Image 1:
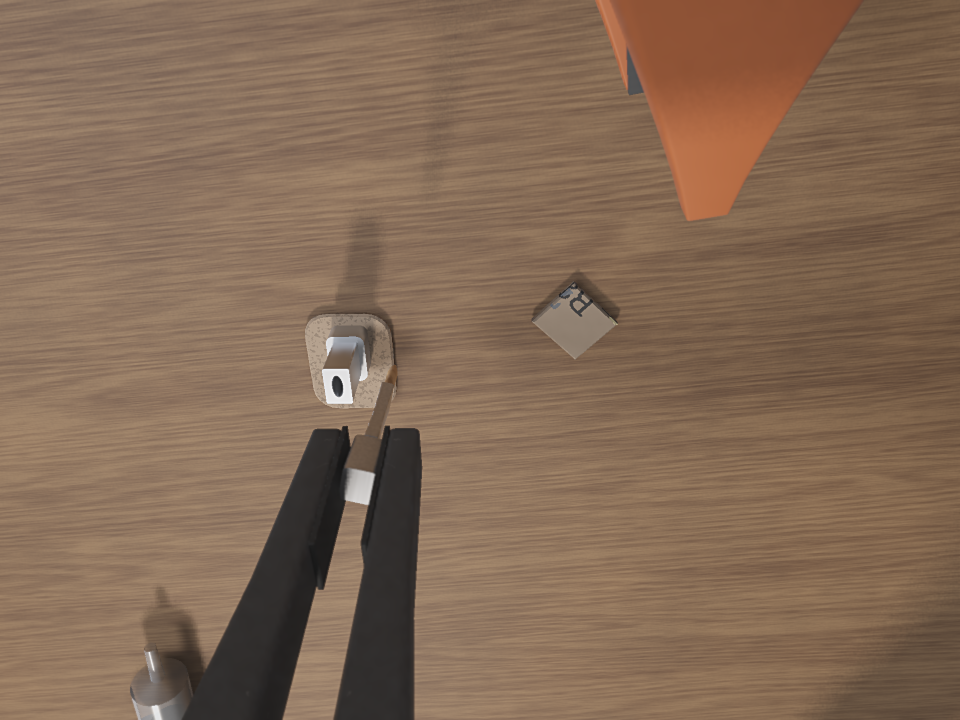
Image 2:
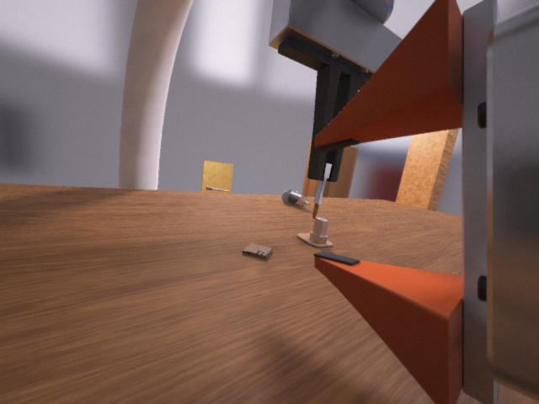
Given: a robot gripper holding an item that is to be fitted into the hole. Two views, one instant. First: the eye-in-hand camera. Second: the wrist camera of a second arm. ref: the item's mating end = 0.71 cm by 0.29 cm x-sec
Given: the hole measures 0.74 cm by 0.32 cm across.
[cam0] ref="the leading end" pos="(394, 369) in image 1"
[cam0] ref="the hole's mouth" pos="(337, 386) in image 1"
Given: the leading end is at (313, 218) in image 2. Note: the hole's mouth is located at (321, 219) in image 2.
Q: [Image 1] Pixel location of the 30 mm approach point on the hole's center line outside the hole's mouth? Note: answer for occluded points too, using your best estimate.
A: (315, 450)
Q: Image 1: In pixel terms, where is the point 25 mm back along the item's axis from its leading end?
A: (378, 419)
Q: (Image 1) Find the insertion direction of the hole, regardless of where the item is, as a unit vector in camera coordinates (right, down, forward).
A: [0.01, -0.51, 0.86]
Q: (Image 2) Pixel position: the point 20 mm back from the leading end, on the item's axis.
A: (318, 197)
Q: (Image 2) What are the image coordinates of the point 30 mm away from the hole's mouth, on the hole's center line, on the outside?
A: (327, 189)
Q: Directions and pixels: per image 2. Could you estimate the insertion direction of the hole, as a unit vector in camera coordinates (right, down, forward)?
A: [-0.14, 0.98, 0.17]
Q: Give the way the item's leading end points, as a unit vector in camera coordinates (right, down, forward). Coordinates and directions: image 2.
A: [-0.18, 0.97, 0.17]
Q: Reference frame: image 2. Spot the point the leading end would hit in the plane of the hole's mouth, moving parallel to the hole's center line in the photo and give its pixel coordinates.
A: (313, 221)
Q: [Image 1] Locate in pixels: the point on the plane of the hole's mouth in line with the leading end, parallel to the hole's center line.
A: (395, 364)
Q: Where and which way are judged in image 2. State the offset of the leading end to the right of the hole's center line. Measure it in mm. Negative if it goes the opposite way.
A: -7.6
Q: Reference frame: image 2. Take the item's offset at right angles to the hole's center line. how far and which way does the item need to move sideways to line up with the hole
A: 7.6 mm right
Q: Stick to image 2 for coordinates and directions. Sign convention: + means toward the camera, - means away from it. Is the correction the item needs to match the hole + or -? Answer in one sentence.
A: The correction is -.
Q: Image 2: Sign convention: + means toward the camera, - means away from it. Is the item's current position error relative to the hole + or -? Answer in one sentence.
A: The error is +.
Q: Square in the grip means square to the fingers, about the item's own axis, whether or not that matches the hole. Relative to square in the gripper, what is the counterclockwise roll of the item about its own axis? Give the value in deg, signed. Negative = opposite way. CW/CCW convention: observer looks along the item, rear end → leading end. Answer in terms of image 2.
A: -14
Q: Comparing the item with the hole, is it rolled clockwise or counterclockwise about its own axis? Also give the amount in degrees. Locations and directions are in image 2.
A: clockwise, 14 degrees
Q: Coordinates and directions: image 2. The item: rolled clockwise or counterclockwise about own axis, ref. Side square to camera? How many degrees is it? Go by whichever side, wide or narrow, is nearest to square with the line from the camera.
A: Hard to tell from this view: probably between 7 degrees counterclockwise and 67 degrees counterclockwise. A closer look or another angle would help.
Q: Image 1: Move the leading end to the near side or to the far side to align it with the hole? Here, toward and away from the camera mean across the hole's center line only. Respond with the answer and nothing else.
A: far side
